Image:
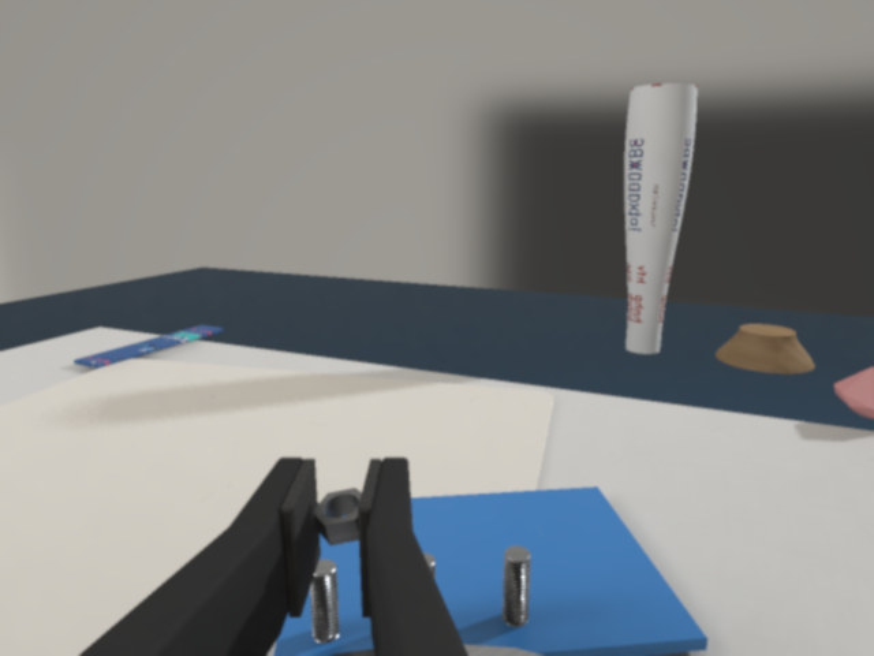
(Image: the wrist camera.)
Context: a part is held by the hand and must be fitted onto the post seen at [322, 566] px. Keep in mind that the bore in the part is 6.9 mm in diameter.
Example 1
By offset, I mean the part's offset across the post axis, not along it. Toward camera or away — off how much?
10 mm toward the camera.

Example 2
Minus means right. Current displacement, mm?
-5 mm

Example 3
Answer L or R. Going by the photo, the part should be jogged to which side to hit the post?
L

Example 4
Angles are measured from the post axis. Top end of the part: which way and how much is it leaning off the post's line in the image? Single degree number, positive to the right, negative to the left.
-10°

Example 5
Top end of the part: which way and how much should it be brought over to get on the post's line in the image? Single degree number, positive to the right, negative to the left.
10°

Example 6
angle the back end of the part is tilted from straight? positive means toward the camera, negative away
+7°
